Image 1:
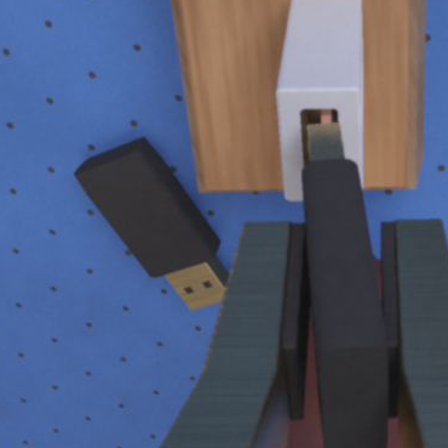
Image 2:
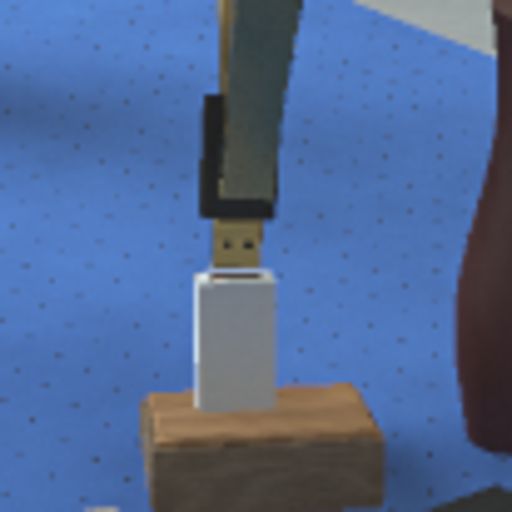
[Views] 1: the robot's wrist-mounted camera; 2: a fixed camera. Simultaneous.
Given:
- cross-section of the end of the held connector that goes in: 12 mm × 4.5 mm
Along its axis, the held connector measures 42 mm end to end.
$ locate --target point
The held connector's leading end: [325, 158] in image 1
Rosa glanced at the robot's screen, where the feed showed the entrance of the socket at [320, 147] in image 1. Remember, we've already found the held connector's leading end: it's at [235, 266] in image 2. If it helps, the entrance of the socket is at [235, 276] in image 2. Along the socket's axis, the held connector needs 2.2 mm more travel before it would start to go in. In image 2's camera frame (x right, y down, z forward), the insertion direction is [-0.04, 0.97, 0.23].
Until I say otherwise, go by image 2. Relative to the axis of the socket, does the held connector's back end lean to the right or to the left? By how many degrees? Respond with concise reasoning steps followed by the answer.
Leading end at [235, 266]
10 mm back along its center line: [237, 226]
If it were straight, that would be at [235, 227]
The difference has a component of 1.6 px to the right
At about 4.15 px/mm, that's 1.6 / 4.15 = 0.4 mm
Its back end leans asin(0.4 / 10) = 2° that way, so its leading end points to the left
Answer: 2° right

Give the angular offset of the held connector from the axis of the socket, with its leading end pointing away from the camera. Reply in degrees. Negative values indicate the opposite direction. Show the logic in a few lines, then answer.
If it were straight, the held connector would be seen about 76° from end-on
It's seen about 82° from end-on
Its back end leans 82 - 76 = 6° further from the camera, so its leading end points nearer to the camera
Answer: -6

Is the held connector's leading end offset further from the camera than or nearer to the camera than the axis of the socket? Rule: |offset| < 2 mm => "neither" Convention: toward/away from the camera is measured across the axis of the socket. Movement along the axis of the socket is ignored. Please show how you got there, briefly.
Image 2: leading end at [235, 266], socket at [235, 276]
Image 1: leading end at [325, 158], socket at [320, 147]
Let g be the gap along the axis, d the offset away from image 2's camera, and s the offset to the right in image 2
s ≈ 0.2 mm
In image 2 it looks 2.3 mm out along the axis: 0.97 g + 0.25 d = 2.3
In image 1 it looks 0.7 mm across the axis (right is positive): 1.0 d = 0.7
Solving: g = 2.2 mm, d = 0.7 mm
Answer: neither

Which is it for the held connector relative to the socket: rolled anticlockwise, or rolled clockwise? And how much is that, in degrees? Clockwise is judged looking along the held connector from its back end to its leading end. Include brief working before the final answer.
Across its leading end, its midline runs from [211, 266] to [260, 267]
Matched to the socket, that would run from [211, 266] to [260, 267]
So it's rolled about 0°
Answer: 0°
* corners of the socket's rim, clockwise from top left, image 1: [299, 108], [338, 108], [341, 184], [304, 185]
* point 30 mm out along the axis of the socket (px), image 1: [310, 294]
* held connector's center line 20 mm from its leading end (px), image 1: [337, 257]
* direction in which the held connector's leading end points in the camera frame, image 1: [-0.13, -0.58, 0.80]
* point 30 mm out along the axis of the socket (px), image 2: [234, 156]
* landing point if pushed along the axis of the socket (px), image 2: [235, 275]
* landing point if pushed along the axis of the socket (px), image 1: [325, 149]
